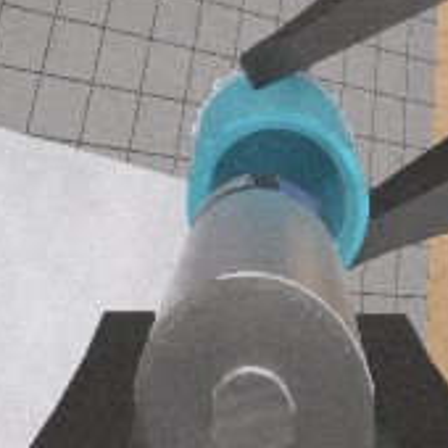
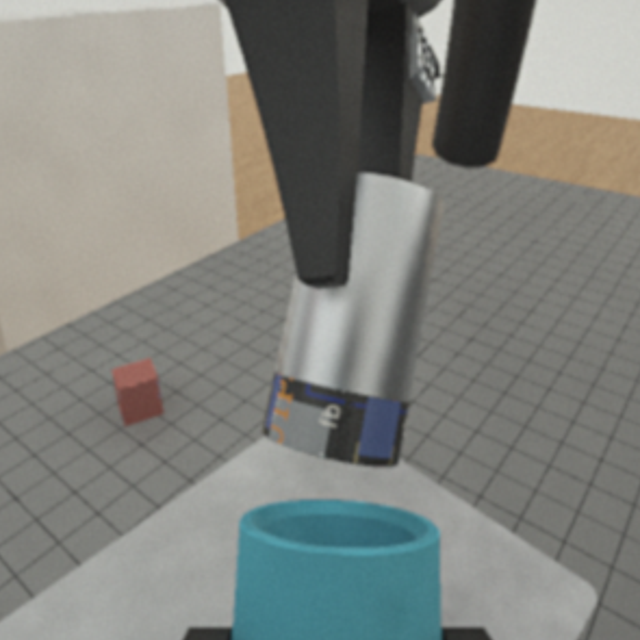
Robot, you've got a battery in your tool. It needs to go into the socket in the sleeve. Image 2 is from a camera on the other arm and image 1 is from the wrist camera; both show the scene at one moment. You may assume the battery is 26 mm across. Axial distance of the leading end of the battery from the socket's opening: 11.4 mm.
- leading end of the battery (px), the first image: [261, 255]
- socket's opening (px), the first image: [276, 205]
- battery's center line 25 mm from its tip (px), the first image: [258, 314]
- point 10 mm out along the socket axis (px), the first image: [279, 230]
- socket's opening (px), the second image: [338, 520]
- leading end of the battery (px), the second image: [329, 447]
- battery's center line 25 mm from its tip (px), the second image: [355, 314]
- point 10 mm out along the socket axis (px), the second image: [340, 459]
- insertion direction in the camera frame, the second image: [-0.04, 0.97, -0.23]
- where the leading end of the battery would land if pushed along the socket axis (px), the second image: [327, 514]
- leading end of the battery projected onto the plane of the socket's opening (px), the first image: [260, 224]
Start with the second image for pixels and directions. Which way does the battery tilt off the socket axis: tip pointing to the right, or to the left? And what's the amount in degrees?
left, 10°
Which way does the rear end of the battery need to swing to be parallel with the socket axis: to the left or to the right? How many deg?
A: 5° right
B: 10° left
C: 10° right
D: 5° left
B
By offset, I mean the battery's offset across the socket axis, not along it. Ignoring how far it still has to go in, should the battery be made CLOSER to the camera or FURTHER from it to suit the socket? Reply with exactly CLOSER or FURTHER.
CLOSER
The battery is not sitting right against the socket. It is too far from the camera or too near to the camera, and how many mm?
Too far from the camera, by 4 mm.
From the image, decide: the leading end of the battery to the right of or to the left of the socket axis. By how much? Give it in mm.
left, 2 mm
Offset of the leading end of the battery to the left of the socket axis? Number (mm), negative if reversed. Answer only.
2
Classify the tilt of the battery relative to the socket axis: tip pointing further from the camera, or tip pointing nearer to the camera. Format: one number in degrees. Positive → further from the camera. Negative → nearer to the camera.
1
